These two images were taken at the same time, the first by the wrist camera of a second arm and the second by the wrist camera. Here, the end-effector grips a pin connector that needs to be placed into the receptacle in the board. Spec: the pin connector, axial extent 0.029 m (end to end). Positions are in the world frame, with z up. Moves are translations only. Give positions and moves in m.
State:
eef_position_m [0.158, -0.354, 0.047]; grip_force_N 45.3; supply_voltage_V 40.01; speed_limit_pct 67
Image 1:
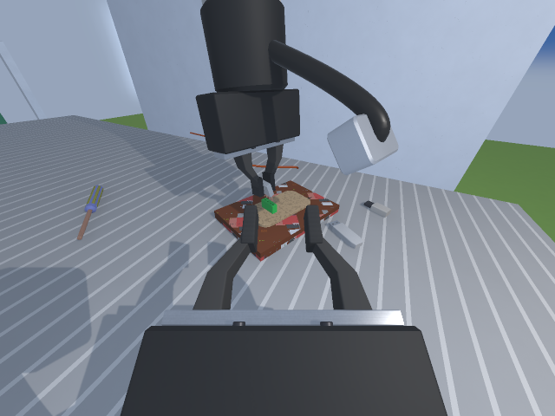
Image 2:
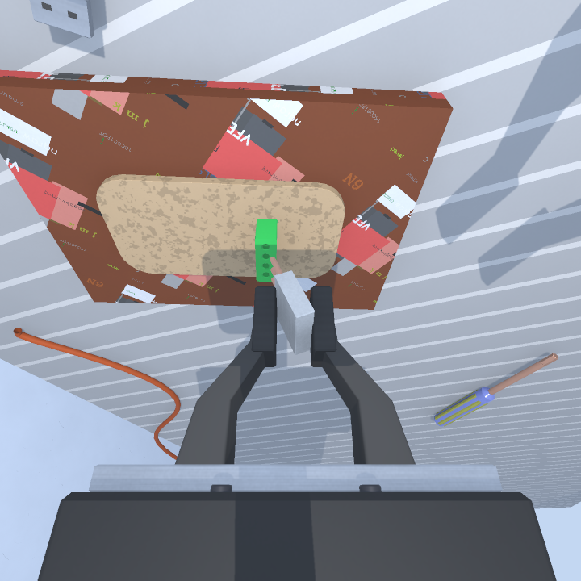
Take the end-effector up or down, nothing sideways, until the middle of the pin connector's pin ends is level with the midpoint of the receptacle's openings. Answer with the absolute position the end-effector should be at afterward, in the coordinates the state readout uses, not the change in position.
[0.158, -0.354, 0.039]
